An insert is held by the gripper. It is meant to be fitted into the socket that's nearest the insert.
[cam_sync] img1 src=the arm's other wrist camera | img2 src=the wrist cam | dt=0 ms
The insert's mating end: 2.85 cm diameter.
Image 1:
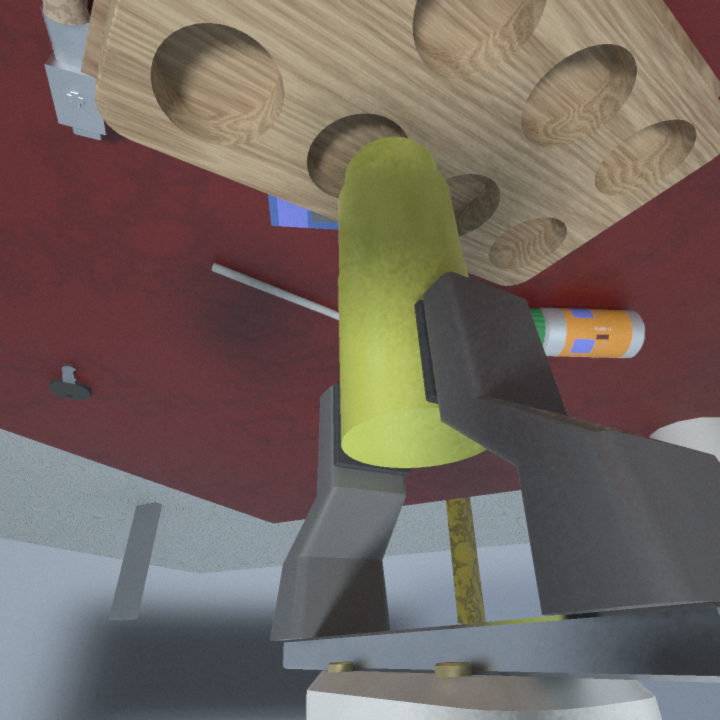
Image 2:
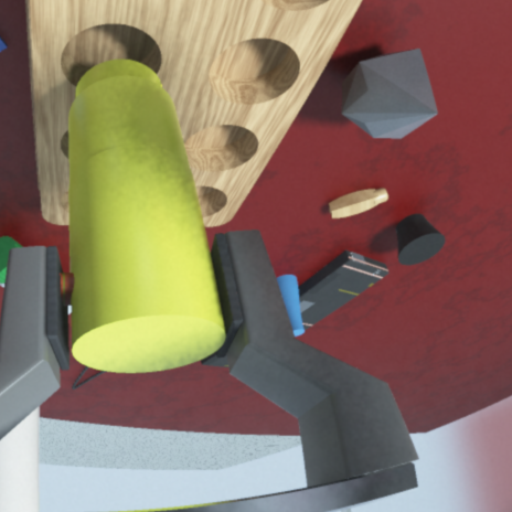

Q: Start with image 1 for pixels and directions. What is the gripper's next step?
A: Tilt the insert's tail end 5° right and 7° away from the camera, pivoting on its tip. Move the insert 8.3 mm left and 4.8 mm towards the camera. Then slide it straight in.
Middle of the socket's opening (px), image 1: (359, 160)
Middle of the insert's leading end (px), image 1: (390, 176)
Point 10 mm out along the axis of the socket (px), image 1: (364, 184)
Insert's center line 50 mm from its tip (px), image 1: (404, 305)
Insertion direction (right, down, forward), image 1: [-0.15, -0.89, 0.43]
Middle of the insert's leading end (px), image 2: (118, 92)
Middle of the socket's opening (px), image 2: (111, 62)
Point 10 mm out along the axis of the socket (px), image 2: (113, 84)
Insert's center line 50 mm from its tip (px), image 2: (134, 213)
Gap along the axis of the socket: 4.9 mm
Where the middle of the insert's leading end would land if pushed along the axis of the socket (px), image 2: (117, 82)
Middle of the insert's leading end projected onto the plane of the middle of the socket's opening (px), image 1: (387, 165)

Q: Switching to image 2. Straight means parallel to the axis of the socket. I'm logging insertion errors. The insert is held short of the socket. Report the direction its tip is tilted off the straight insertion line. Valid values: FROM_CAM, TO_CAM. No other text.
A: FROM_CAM
